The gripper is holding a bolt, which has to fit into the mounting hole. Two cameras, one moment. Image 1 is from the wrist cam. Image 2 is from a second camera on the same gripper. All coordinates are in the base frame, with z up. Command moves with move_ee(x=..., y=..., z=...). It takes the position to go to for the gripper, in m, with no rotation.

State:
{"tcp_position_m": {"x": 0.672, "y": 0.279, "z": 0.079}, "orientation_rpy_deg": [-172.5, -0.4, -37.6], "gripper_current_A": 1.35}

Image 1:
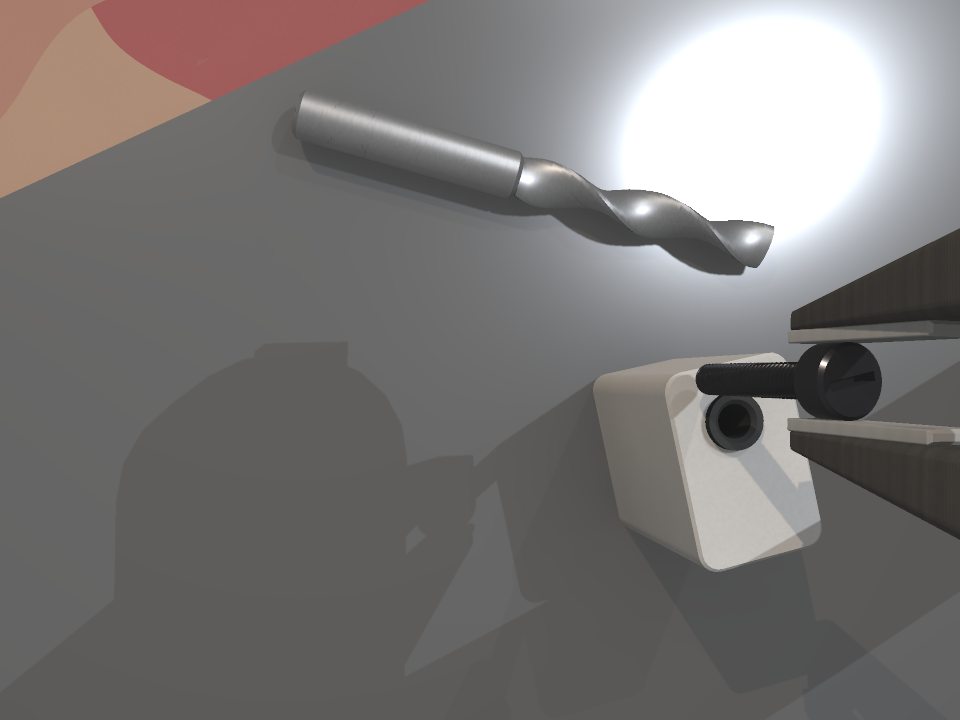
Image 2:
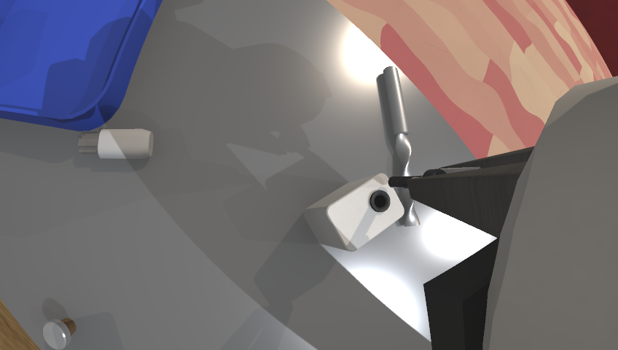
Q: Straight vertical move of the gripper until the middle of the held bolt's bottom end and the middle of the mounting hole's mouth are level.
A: move_ee(x=0.672, y=0.279, z=0.076)
